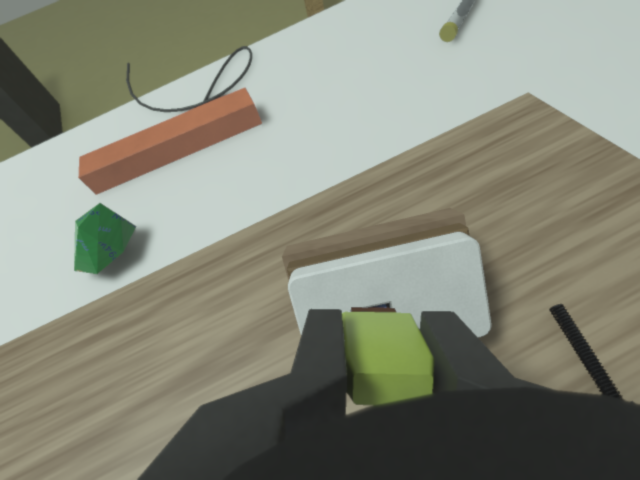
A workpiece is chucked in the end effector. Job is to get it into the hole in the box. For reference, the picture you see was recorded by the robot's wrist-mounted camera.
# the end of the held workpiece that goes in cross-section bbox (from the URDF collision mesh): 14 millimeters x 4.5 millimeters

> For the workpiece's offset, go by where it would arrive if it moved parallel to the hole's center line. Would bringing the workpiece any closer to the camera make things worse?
Yes

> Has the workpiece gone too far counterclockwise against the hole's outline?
No

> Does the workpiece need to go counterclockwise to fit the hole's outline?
Yes

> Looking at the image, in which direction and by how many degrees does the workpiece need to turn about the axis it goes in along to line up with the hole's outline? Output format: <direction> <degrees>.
counterclockwise 14
